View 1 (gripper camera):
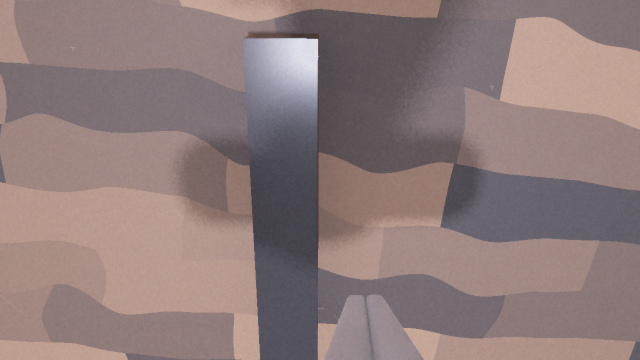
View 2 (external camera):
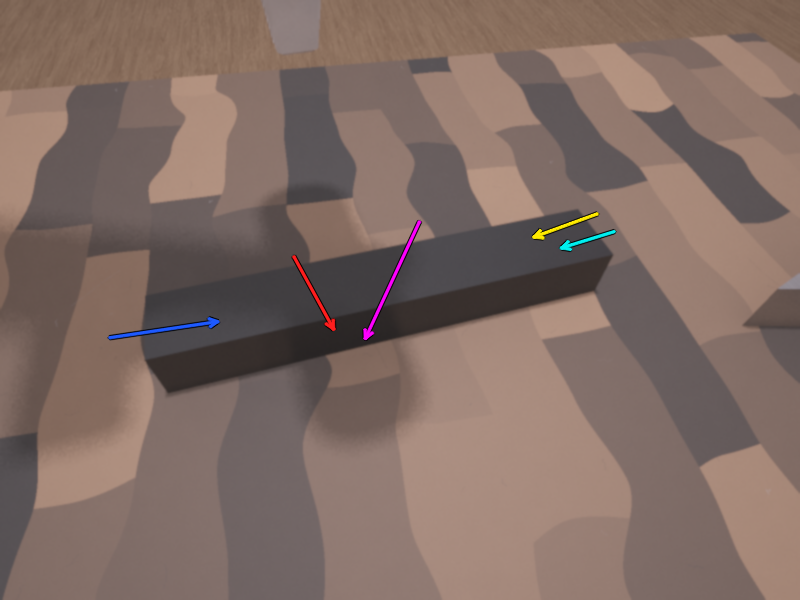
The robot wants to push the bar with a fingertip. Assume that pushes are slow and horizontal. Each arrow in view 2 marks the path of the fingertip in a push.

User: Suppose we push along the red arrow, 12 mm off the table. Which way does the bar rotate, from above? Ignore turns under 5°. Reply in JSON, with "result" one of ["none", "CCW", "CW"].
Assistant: {"result": "CCW"}
